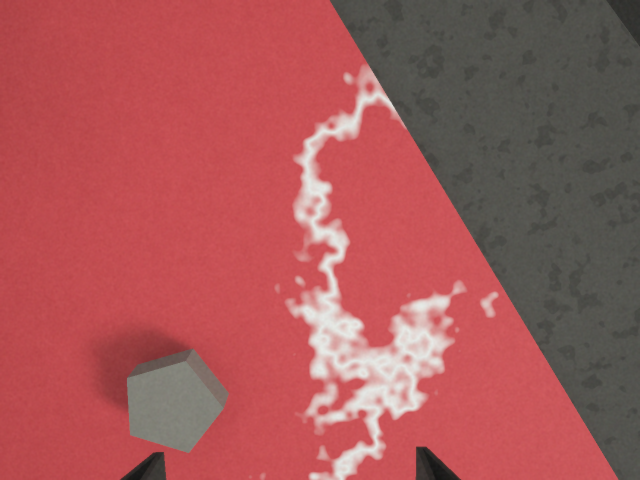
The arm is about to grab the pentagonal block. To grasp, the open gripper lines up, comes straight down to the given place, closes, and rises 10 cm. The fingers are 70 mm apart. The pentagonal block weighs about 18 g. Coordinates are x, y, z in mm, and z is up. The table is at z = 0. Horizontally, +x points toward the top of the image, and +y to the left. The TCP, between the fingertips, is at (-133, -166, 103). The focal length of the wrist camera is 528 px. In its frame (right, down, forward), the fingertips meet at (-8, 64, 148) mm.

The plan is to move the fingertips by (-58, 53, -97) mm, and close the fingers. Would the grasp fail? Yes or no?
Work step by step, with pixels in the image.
Open fingertips: (119, 454) and (264, 451)
Their height above the table: 6 mm
Way in: clear.
The fingers overlap it by 8 mm from their tips.
They meet a corner or a slope.
That's too steep for friction to hold.
Answer: Yes

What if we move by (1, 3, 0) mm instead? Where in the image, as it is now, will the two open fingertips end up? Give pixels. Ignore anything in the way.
(154, 468) and (404, 463)

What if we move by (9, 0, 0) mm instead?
(164, 444) and (416, 439)

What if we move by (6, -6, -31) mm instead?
(210, 399) and (419, 394)
